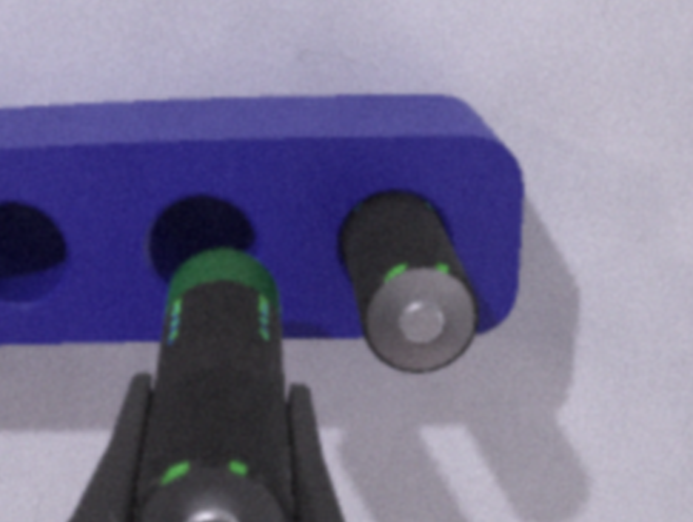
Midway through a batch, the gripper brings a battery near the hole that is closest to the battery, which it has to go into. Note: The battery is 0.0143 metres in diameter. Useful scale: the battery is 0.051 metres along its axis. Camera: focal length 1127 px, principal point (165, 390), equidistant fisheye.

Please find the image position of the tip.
(223, 300)
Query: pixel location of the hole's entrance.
(202, 249)
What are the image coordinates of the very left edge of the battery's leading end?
(168, 295)
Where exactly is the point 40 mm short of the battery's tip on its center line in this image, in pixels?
(215, 469)
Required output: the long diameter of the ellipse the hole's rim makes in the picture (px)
109 px
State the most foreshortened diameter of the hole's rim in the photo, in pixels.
102 px
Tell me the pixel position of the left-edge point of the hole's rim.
(148, 244)
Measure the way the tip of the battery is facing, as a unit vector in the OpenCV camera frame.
[0.06, -0.48, 0.88]
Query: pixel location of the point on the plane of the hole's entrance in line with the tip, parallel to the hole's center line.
(226, 260)
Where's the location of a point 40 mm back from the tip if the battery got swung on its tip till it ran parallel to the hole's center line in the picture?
(212, 454)
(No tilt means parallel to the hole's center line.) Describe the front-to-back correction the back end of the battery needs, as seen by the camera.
Leaning toward the camera
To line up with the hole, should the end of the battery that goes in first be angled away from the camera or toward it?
away
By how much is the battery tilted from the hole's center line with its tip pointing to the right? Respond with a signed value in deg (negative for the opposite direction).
-1
